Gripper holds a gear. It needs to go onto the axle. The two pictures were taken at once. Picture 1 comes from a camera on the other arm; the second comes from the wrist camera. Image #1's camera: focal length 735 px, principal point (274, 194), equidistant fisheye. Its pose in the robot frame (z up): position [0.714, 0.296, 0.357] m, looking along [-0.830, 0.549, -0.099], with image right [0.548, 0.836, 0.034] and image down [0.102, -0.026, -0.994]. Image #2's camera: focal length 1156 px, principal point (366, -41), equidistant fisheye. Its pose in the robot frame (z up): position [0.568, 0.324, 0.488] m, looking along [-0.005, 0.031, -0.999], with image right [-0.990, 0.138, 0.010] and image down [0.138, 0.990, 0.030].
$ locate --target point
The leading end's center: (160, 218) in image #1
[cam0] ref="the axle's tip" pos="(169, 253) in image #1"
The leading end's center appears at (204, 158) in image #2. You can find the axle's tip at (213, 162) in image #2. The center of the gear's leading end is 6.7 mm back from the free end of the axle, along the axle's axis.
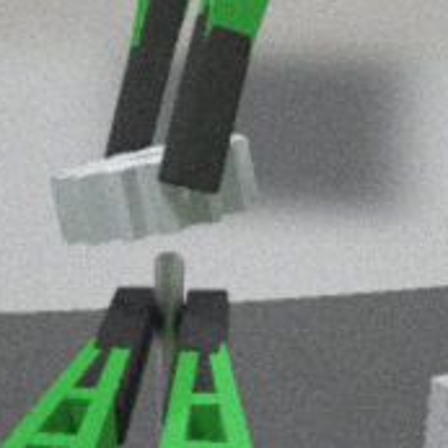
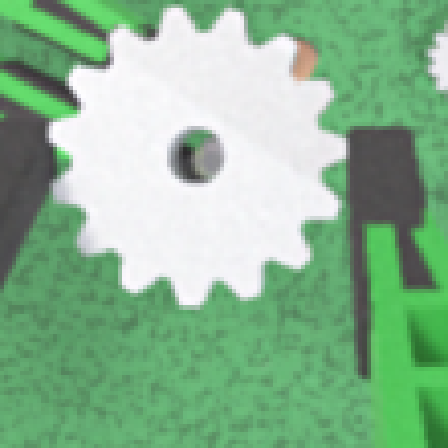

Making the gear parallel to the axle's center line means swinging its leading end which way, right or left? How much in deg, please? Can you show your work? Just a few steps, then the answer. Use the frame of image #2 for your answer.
Leading end at (204, 158)
10 mm back along its center line: (197, 156)
If it were straight, that would be at (192, 172)
The difference has a component of 5.2 px right
At about 8.01 px/mm, that's 5.2 / 8.01 = 0.6 mm
Its rear end leans asin(0.6 / 10) = 3° that way, so its leading end points left
Final answer: right, 3 degrees
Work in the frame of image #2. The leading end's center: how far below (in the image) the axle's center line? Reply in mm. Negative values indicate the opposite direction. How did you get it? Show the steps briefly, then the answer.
Leading end at (204, 158), axle at (213, 162)
Gap along the axis ≈ 6.7 mm
Pushed straight on, it lands at (212, 149)
Its miss has a component of 13.1 px up in the image
Scale that way ≈ 7.14 px/mm
Offset = 13.1 / 7.14 = 1.8 mm
Final answer: -1.8
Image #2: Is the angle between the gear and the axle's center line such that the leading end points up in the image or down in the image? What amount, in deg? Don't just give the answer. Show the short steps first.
Leading end at (204, 158)
10 mm back along its center line: (197, 156)
If it were straight, that would be at (192, 172)
The difference has a component of 16.2 px up in the image
At about 7.96 px/mm, that's 16.2 / 7.96 = 2.0 mm
Its rear end leans asin(2.0 / 10) = 12° that way, so its leading end points down in the image
Final answer: down, 12 degrees
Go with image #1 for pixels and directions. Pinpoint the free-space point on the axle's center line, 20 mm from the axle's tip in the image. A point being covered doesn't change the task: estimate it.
(170, 145)
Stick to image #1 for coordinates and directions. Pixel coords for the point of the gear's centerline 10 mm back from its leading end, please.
(149, 164)
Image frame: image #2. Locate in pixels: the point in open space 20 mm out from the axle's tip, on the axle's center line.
(188, 192)
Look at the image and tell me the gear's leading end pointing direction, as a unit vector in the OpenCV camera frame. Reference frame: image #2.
[-0.05, 0.19, 0.98]
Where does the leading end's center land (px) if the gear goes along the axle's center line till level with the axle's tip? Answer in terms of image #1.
(160, 254)
